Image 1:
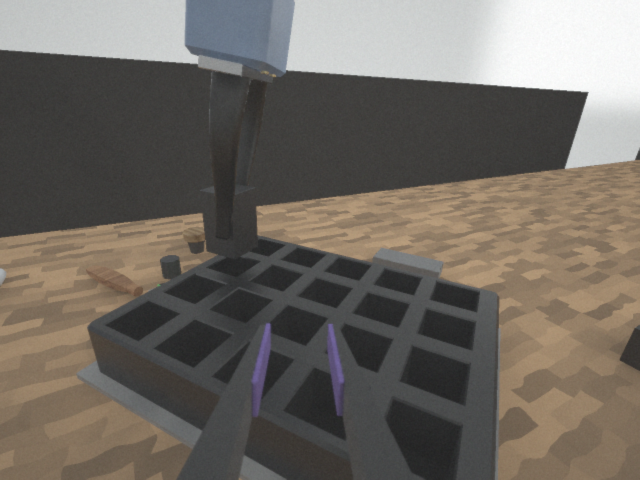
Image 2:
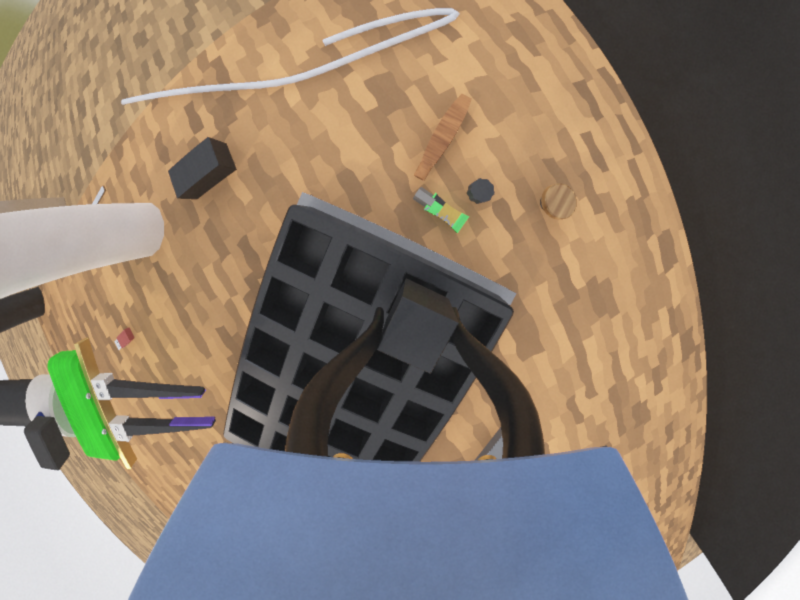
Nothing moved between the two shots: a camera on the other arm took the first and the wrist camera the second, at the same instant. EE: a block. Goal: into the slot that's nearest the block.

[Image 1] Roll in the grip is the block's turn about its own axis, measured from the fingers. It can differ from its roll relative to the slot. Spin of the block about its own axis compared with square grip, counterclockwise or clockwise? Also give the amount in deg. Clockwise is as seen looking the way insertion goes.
Clockwise, 26°
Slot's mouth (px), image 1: [234, 264]
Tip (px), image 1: [232, 249]
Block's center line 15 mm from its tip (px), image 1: [231, 232]
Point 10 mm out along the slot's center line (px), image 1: [233, 253]
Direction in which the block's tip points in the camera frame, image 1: [-0.03, 0.92, 0.39]
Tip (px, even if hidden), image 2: [417, 308]
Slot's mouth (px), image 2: [417, 303]
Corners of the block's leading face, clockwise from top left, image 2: [406, 279], [447, 298], [427, 337], [387, 318]
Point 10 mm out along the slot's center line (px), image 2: [417, 307]
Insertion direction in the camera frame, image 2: [0.05, -0.23, 0.97]
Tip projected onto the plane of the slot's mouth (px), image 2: [417, 303]
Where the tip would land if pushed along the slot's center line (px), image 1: [234, 264]
